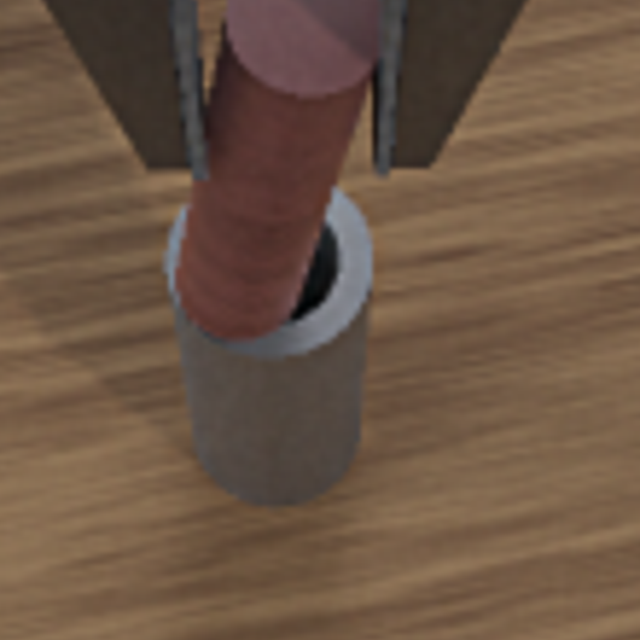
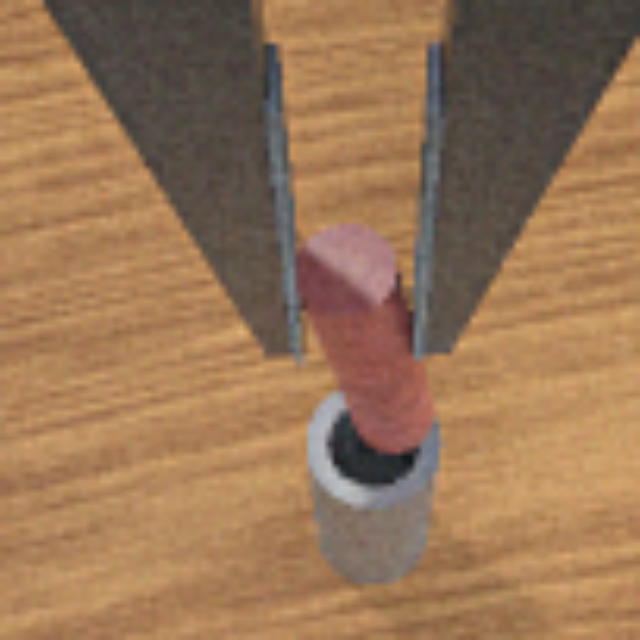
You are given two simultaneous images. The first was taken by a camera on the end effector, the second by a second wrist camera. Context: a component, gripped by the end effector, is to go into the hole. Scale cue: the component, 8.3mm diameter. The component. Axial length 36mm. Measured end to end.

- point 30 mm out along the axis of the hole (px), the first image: (261, 49)
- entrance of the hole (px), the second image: (373, 443)
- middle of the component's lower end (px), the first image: (237, 281)
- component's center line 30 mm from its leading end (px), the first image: (292, 72)
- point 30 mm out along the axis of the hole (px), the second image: (375, 334)
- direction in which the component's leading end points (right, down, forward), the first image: [-0.13, 0.24, 0.96]

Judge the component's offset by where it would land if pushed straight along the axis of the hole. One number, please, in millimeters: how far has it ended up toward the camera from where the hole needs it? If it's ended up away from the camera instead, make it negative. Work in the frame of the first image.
+2.4 mm

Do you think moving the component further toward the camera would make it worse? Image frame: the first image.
Yes
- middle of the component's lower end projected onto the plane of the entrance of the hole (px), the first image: (238, 294)
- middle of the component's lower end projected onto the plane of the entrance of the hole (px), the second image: (393, 421)
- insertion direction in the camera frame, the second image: [0.00, 0.19, 0.98]

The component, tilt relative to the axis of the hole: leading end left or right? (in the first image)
left
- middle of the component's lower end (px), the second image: (394, 414)

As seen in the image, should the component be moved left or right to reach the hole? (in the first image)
Right

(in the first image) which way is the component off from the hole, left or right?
left
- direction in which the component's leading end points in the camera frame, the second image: [0.12, 0.19, 0.97]
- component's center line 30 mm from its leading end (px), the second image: (354, 298)
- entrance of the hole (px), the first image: (269, 259)
